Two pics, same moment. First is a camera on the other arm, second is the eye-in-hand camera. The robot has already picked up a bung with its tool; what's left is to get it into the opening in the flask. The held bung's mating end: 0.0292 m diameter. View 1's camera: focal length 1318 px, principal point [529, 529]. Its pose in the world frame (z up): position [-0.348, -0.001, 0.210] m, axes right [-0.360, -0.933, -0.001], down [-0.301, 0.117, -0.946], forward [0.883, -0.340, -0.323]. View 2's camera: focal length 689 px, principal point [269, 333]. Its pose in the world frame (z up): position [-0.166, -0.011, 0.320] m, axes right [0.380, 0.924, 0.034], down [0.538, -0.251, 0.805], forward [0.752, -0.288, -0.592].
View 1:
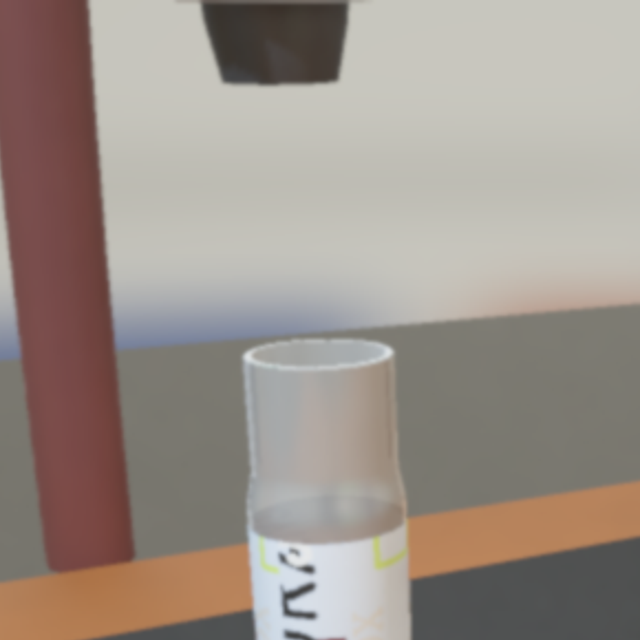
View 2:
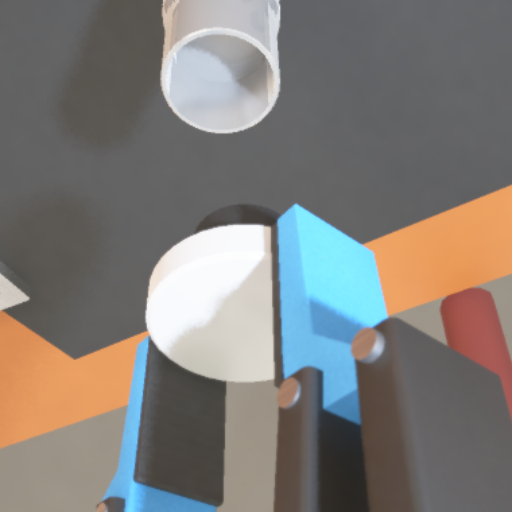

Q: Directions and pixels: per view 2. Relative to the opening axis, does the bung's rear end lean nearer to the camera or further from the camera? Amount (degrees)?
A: Nearer, 3°
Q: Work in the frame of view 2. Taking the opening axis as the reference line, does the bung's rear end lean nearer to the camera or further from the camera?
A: Nearer
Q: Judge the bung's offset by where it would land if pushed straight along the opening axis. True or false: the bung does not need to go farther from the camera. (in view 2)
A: True
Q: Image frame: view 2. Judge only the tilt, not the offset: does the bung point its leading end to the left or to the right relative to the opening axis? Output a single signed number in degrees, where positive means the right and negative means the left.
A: 0
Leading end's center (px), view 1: [280, 81]
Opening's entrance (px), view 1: [319, 353]
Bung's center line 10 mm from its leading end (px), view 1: [277, 30]
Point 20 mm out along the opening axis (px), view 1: [314, 259]
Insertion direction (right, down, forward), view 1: [0.00, 0.95, 0.32]
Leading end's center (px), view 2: [244, 244]
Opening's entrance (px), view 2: [220, 85]
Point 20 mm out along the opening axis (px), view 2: [220, 131]
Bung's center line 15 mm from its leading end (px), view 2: [245, 292]
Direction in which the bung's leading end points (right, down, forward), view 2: [-0.03, -0.77, 0.64]
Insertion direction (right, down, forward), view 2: [-0.03, -0.81, 0.59]
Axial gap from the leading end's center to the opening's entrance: 55.7 mm
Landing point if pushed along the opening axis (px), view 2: [242, 98]
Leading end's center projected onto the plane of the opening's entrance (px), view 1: [296, 349]
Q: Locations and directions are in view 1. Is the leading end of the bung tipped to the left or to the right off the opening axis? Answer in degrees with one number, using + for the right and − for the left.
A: 1
